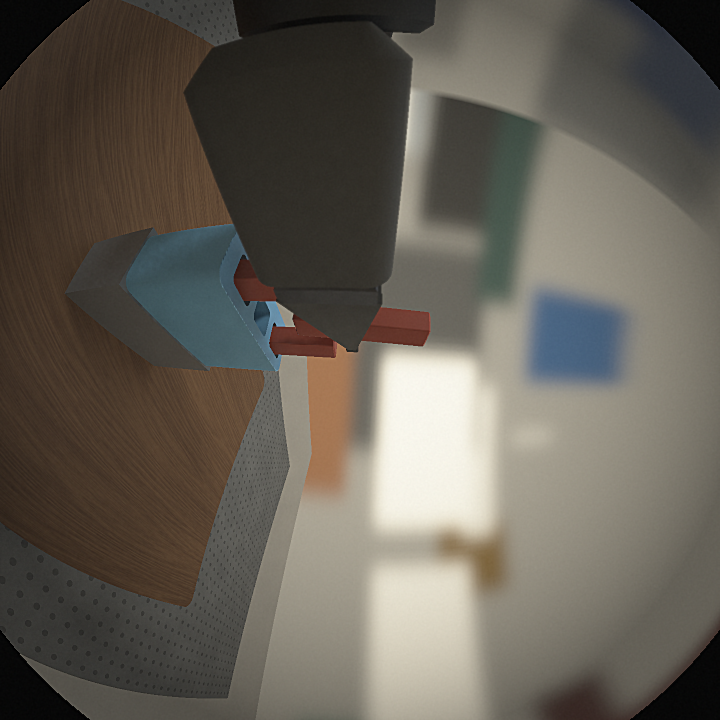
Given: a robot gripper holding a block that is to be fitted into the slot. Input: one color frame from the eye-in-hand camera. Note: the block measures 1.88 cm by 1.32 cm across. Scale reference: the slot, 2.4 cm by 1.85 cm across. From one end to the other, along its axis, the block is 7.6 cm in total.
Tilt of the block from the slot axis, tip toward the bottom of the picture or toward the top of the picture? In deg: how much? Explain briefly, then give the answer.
Tip at (296, 318)
50 mm back along its center line: (382, 325)
If it were straight, that would be at (382, 322)
The difference has a component of 2.7 px toward the bottom of the picture
At about 1.74 px/mm, that's 2.7 / 1.74 = 1.6 mm
Its rear end leans asin(1.6 / 50) = 2° that way, so its tip points toward the top of the picture
Answer: up, 2°
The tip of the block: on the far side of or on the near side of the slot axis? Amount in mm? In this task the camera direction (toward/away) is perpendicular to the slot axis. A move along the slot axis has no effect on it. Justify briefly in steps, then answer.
Tip at (296, 318), slot at (262, 315)
Gap along the axis ≈ 21.2 mm
Pushed straight in, it lands at (263, 317)
Its miss has a component of 0.8 px to the far side
Scale that way ≈ 0.58 px/mm
Offset = 0.8 / 0.58 = 1.4 mm
Answer: far side, 1.4 mm
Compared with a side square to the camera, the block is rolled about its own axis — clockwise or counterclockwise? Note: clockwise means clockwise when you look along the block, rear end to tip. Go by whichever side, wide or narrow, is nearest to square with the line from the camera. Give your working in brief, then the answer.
Across its tip, its midline runs from (294, 326) to (298, 310)
Square to the camera, that would run from (296, 328) to (297, 308)
So it's rolled about 31° clockwise
Answer: clockwise
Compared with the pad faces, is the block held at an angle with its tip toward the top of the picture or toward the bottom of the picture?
up
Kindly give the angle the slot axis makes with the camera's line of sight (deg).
69°
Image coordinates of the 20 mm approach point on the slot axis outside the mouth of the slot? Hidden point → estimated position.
(294, 316)
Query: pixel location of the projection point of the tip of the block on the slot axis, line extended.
(296, 316)
